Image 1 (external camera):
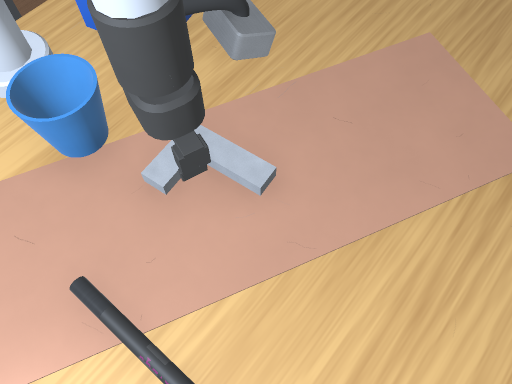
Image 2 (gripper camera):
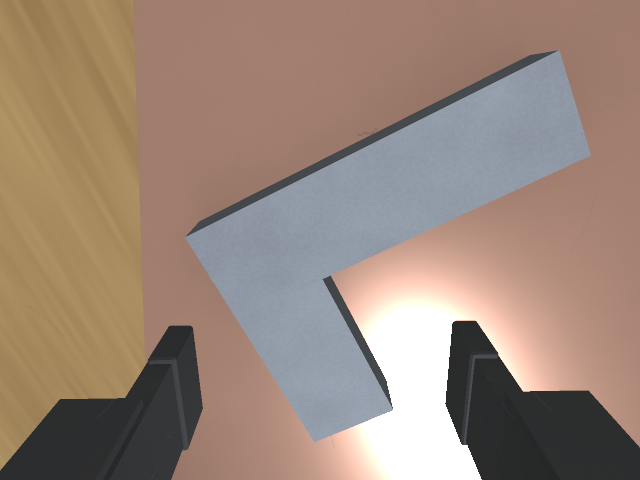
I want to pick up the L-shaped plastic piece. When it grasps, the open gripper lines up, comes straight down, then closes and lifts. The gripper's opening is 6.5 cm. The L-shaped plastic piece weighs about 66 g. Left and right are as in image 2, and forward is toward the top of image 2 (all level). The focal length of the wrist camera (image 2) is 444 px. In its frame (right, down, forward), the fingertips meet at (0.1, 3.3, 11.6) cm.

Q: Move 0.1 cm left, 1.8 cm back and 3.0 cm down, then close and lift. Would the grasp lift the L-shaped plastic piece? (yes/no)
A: yes
